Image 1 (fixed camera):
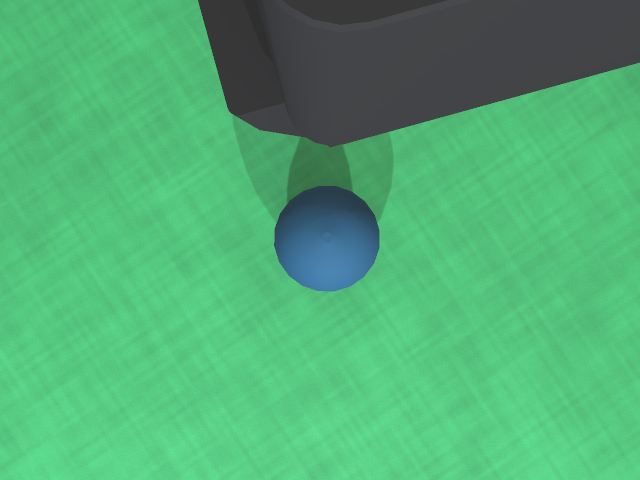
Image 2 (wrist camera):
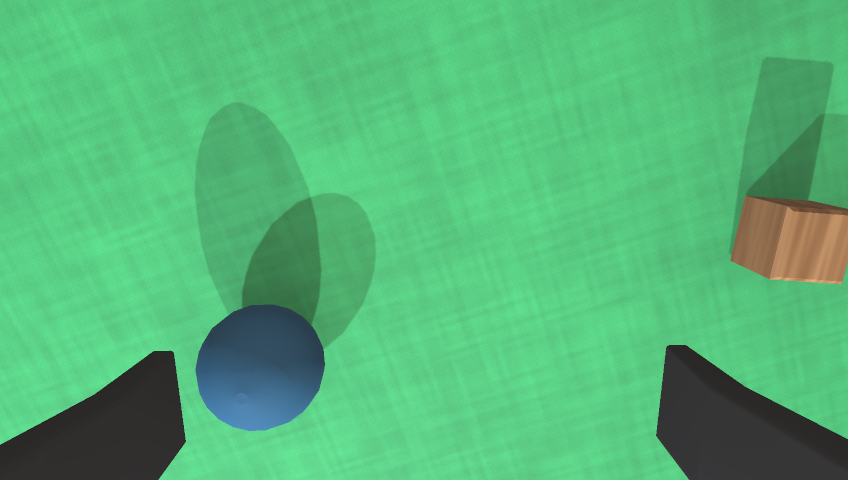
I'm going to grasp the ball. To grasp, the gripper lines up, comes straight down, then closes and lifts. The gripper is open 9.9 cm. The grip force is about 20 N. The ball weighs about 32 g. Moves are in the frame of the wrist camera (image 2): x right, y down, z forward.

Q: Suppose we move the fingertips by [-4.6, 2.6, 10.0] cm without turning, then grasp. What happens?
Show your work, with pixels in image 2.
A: Open fingertips: [184, 385] and [431, 382]
Their height above the table: 1.7 cm
Way in: clear.
The fingers overlap it by 2.9 cm from their tips.
Width at the pads: 4.6 cm
Once gripped, the pads press on it about 10° from head-on.
Weight: about 32 g
Center of mass: [262, 365], 1.2 cm horizontally from the middle of where it's gripped
The pads can hold that.
Answer: It's held firmly, and lifts cleanly.

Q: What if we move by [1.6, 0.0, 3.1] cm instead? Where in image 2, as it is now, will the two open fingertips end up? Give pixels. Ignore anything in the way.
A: [293, 362] and [666, 358]

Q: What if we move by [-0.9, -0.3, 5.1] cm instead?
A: [229, 334] and [552, 331]

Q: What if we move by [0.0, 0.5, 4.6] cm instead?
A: [254, 366] and [589, 362]

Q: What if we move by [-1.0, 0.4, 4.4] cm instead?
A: [217, 363] and [557, 360]

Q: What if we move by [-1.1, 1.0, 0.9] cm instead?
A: [147, 432] and [592, 426]

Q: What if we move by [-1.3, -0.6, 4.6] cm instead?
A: [209, 329] and [544, 325]
